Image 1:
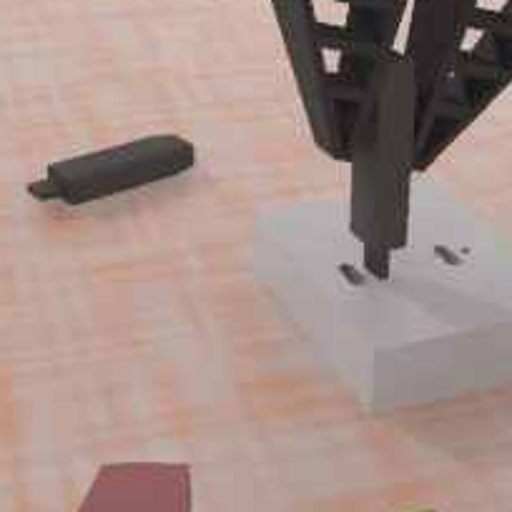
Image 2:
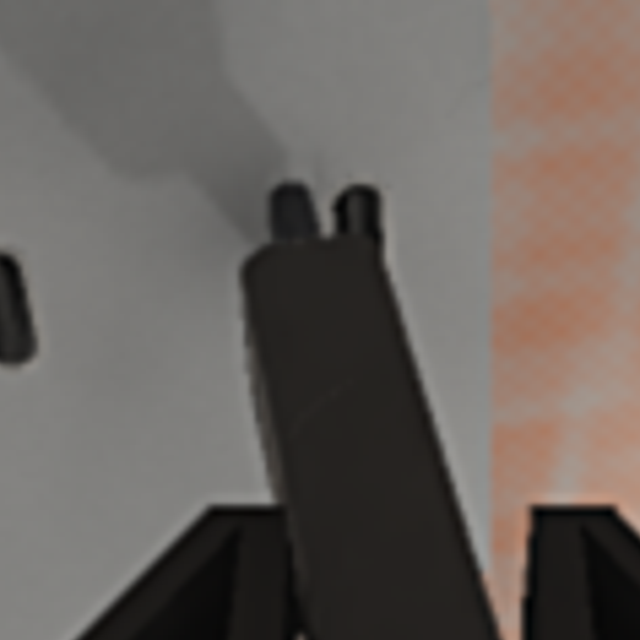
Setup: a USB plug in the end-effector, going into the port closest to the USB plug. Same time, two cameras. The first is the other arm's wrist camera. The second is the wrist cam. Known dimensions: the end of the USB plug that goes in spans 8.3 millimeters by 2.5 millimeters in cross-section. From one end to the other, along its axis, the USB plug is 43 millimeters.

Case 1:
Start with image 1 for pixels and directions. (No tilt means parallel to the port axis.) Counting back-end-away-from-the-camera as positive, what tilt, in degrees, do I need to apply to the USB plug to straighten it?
-6 degrees

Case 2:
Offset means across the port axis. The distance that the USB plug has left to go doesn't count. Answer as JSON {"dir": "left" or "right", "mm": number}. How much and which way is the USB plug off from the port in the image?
{"dir": "right", "mm": 4.8}
